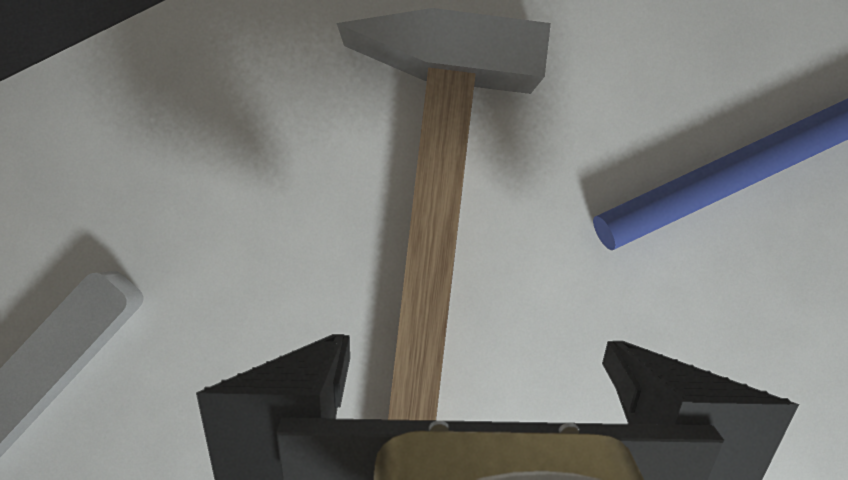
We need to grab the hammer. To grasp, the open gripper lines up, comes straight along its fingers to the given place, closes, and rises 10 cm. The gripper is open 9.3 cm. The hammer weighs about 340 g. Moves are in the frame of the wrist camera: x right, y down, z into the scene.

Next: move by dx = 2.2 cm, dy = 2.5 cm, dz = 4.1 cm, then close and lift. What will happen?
A finger hits the hammer on the way in.

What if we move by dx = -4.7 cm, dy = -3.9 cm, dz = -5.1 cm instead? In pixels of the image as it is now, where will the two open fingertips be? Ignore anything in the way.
(131, 239) and (498, 250)

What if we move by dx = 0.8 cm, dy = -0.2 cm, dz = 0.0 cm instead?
(373, 341) and (626, 347)

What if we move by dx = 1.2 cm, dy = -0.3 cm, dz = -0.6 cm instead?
(380, 342) and (643, 348)
